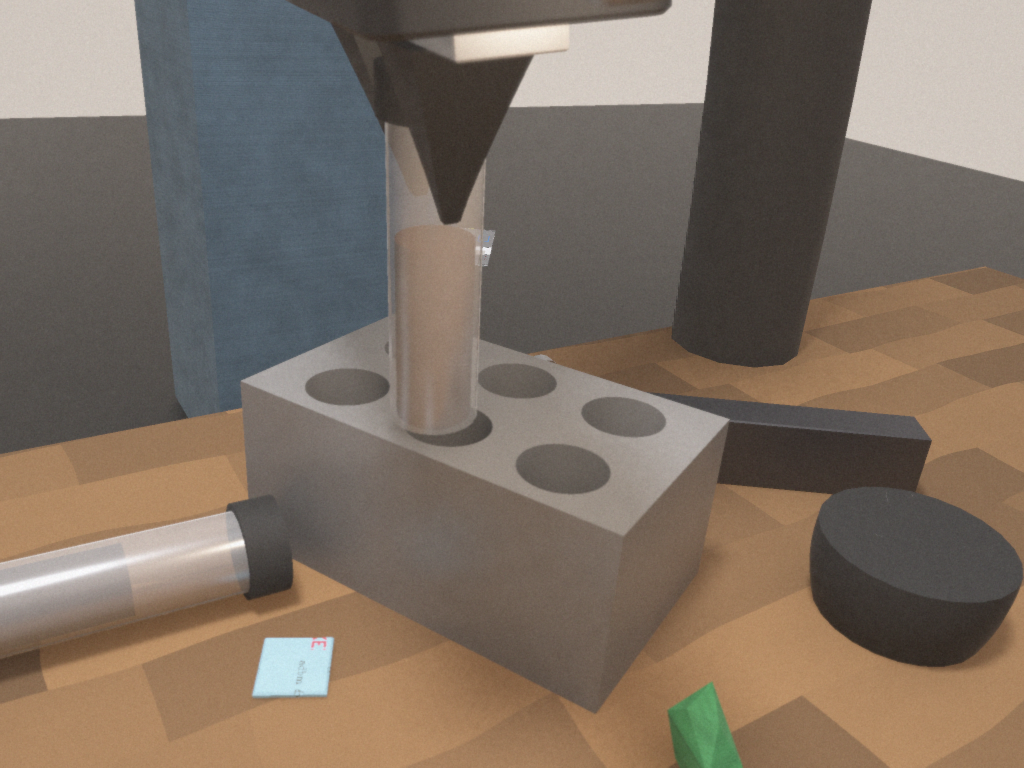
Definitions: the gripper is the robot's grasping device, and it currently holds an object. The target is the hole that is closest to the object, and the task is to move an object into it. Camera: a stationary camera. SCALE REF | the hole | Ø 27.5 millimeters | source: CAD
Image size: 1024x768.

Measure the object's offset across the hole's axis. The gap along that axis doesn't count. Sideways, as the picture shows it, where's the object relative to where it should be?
Too far left

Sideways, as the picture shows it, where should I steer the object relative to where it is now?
Further right

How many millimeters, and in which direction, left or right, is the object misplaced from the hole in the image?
5 mm, left

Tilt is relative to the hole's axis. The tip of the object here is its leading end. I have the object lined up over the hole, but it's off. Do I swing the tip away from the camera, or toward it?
Toward the camera.

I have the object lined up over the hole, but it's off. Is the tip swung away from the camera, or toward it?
Away from the camera.

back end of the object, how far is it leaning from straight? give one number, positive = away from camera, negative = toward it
-3°
